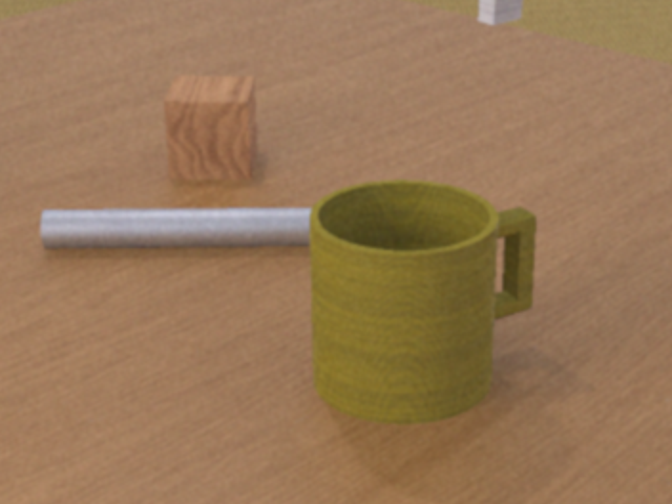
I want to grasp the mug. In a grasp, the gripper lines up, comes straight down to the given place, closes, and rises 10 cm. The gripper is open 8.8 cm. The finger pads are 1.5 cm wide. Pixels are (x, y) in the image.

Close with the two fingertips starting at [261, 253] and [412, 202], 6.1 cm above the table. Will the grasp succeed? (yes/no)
no
